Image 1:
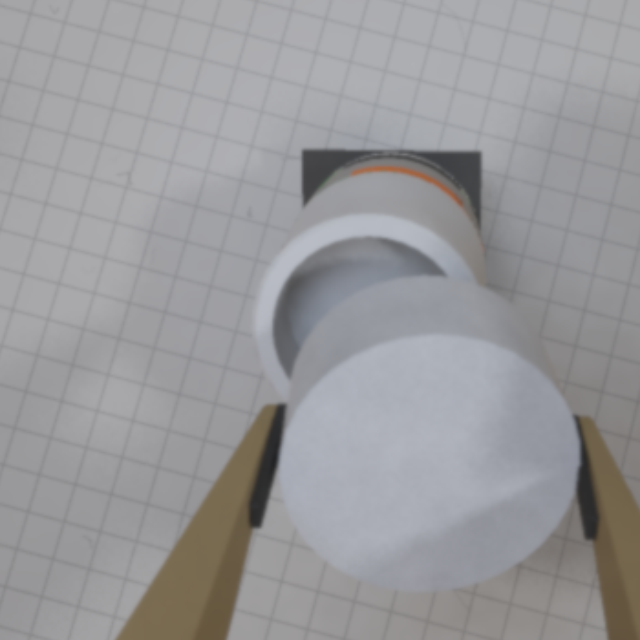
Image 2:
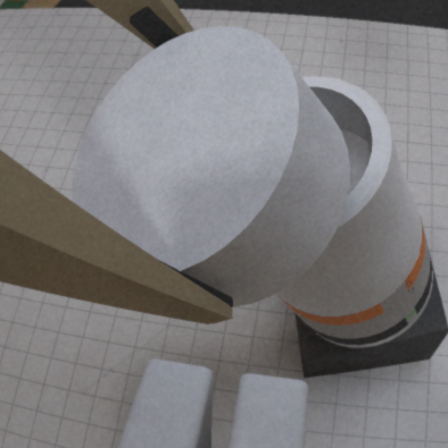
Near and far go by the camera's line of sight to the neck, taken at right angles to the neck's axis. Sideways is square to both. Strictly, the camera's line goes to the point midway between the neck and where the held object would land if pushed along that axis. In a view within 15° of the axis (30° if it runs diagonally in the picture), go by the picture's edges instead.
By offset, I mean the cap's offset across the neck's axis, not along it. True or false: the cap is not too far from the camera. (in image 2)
True
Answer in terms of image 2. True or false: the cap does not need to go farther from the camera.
False
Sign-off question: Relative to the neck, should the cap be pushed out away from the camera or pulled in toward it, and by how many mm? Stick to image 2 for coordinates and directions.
Out away from the camera, 6.2 mm
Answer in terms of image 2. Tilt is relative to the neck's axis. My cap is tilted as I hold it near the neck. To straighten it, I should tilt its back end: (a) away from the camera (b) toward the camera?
a
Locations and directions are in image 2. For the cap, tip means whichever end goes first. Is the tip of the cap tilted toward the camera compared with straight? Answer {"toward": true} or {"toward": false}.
{"toward": false}
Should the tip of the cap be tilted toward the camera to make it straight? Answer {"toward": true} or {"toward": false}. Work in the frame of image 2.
{"toward": true}
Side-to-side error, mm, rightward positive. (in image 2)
-15.2 mm
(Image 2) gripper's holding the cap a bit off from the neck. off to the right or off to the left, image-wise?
to the left
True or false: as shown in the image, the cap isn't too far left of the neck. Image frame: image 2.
False
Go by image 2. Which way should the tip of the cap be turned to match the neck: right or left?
Left
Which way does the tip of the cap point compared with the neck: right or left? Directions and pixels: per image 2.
Right
